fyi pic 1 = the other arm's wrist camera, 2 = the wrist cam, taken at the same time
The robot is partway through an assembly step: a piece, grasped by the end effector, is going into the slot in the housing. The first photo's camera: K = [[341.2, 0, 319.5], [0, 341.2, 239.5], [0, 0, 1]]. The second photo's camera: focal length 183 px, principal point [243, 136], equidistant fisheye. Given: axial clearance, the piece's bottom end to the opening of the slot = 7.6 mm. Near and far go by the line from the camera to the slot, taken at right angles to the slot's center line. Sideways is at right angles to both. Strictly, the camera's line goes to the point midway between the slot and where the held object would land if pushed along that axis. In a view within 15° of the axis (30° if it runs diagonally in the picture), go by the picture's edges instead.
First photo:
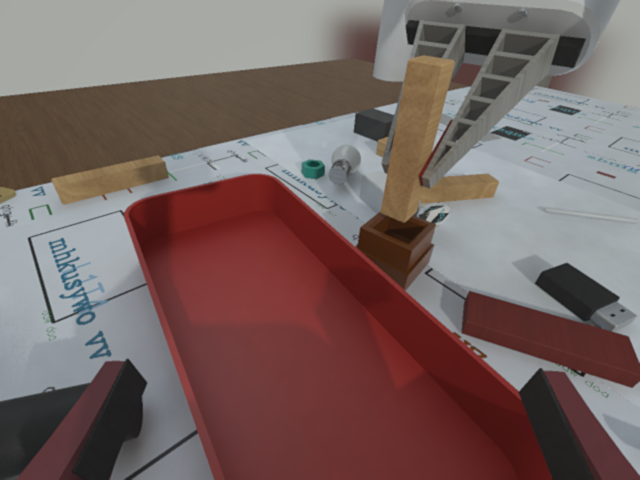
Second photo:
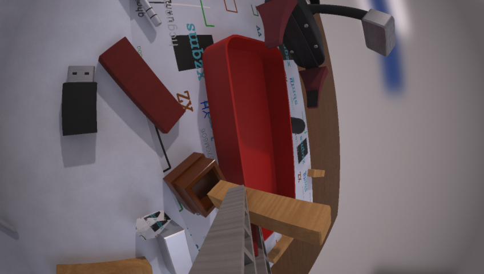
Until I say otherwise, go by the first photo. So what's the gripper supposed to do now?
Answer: It's lined up and straight, so guide it straight in.
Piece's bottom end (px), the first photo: [398, 213]
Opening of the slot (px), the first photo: [398, 225]
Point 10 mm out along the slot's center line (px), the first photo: [402, 211]
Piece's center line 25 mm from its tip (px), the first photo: [406, 174]
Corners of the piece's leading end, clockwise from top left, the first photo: [381, 213], [393, 204], [414, 212], [403, 222]
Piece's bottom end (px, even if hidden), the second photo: [217, 193]
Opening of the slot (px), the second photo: [210, 189]
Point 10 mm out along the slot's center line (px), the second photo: [218, 192]
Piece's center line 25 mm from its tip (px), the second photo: [243, 203]
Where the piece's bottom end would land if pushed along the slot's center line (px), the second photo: [211, 191]
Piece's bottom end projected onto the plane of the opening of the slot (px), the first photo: [395, 224]
